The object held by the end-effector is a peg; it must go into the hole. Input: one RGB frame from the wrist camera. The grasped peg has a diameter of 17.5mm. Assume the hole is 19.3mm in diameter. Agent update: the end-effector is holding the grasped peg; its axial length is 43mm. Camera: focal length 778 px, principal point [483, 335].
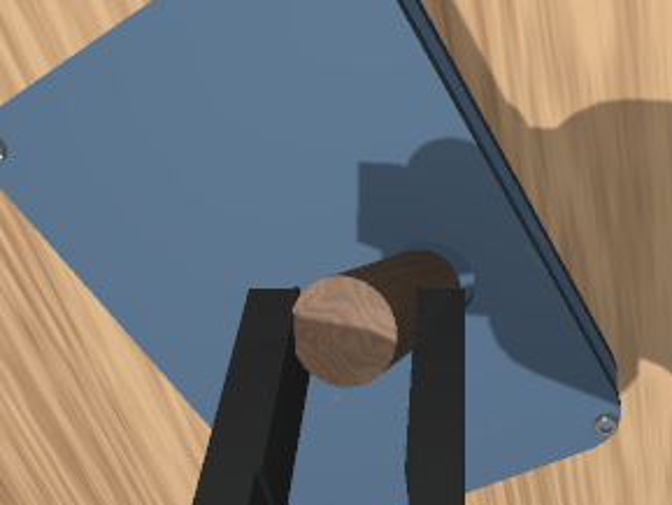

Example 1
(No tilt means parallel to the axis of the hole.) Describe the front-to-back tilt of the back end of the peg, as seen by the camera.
Leaning toward the camera
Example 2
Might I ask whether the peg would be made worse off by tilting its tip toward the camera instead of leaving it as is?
No
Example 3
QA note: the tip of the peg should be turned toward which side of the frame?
Left
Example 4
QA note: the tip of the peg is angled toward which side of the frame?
Right
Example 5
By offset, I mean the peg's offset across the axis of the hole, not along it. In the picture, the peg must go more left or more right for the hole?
More right
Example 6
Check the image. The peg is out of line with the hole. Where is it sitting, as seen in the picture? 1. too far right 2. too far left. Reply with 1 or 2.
2
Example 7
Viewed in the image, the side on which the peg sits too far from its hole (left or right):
Left
